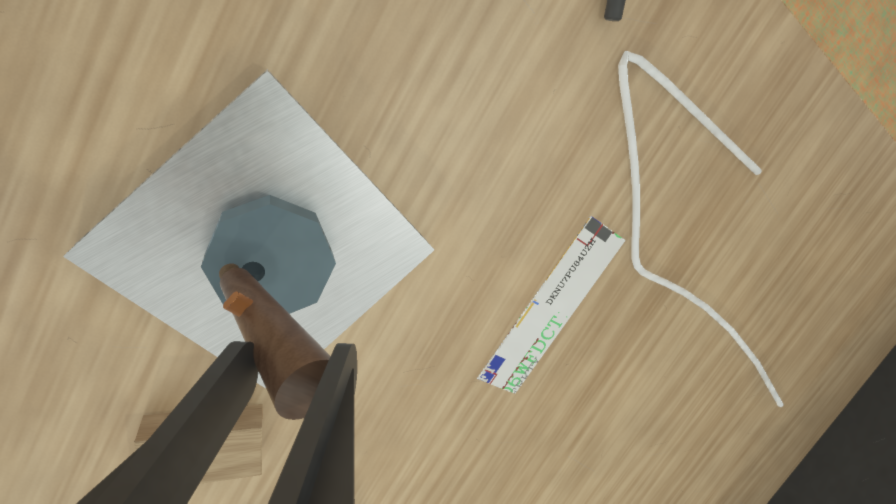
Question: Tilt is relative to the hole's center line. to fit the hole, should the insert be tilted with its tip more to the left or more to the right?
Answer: right
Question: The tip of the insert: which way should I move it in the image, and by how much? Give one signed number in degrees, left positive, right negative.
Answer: -22°
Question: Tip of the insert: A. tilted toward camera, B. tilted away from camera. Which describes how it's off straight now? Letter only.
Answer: A
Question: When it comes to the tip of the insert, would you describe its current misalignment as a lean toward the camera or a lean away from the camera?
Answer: Toward
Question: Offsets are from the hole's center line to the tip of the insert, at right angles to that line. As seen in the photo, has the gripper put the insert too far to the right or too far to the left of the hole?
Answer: It has put it too far to the left.
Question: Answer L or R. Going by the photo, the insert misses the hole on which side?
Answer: L
